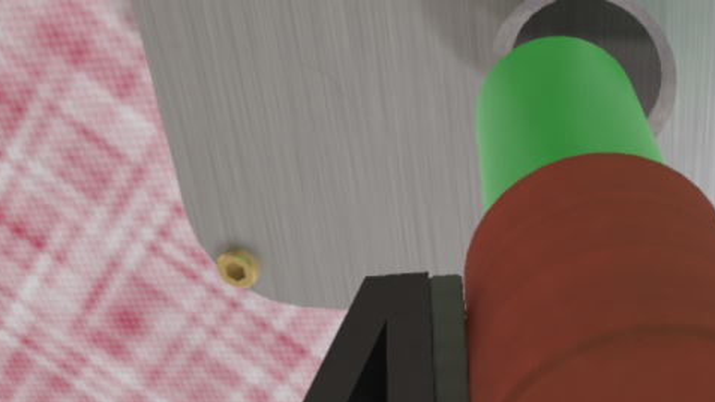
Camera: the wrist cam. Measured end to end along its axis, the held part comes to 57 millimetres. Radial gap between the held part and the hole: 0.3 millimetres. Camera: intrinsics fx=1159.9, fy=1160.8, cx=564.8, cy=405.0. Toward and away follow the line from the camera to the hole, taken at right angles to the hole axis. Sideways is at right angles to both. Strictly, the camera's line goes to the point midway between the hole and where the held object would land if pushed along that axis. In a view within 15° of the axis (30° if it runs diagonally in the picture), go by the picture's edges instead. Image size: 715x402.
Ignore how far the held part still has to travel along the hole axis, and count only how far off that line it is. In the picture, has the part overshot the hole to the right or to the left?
It has overshot to the left.
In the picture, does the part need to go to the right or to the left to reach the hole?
It needs to go to the right.
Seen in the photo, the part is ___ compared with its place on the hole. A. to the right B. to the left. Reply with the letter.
B
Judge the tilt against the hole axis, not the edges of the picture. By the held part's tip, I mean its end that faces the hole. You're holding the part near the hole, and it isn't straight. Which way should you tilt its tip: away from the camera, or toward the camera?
toward
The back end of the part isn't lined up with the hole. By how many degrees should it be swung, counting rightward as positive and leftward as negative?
-13°
